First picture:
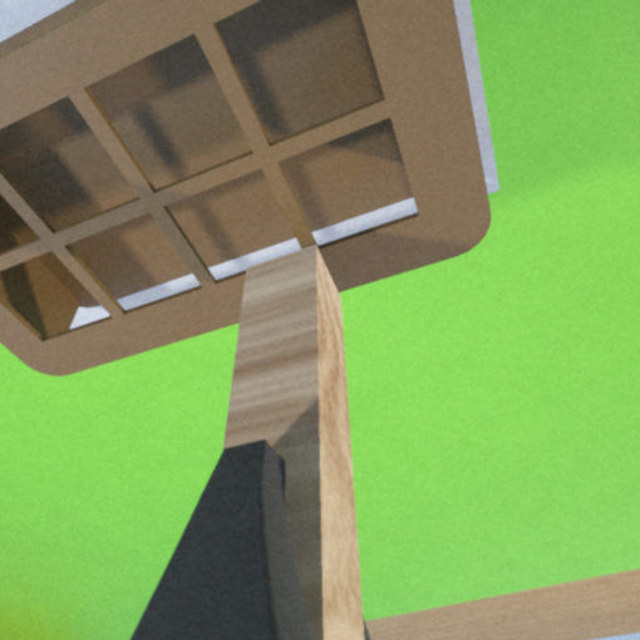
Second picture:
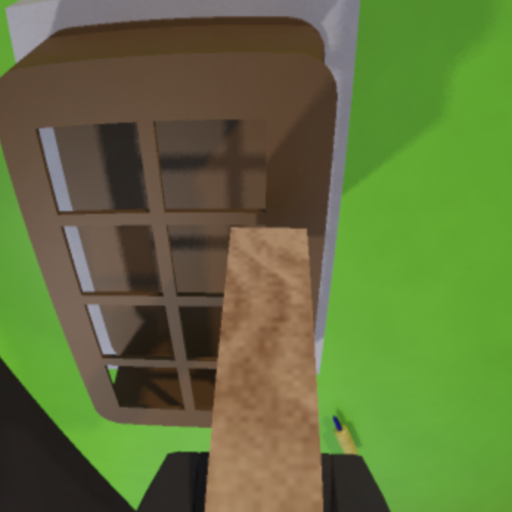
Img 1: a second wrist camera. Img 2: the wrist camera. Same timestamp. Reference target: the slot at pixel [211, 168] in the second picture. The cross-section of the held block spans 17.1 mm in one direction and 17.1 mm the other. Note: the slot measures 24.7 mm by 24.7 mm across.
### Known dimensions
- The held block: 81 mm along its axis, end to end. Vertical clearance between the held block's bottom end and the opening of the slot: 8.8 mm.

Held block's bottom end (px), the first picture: [294, 283]
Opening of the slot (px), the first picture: [350, 190]
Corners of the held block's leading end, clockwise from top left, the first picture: [246, 267], [315, 244], [341, 298], [276, 317]
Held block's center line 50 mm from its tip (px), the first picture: [290, 473]
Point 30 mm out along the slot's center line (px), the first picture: [362, 275]
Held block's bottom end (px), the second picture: [268, 256]
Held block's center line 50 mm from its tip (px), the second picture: [265, 444]
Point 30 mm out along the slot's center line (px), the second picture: [196, 250]
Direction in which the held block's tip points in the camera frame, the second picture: [0.02, -0.72, 0.70]
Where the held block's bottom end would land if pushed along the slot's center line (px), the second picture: [268, 234]
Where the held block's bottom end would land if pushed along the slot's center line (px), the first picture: [295, 260]
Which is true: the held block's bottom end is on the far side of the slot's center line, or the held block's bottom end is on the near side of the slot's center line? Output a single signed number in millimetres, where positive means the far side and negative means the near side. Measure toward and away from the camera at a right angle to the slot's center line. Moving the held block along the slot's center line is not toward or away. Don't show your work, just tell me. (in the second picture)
17
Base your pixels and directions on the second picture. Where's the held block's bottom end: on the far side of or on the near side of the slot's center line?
Far side
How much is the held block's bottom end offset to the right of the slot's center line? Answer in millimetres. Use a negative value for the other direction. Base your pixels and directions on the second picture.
15
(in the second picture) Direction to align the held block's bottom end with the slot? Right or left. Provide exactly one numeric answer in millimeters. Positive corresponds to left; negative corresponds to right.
15
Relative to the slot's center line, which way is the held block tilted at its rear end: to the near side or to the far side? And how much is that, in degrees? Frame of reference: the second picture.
Far side, 1 deg
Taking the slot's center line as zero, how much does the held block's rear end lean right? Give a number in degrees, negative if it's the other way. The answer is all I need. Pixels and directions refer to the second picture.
0
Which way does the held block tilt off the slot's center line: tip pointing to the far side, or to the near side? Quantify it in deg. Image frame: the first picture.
0 deg
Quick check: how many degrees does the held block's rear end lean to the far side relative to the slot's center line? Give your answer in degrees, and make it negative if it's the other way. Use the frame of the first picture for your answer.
0
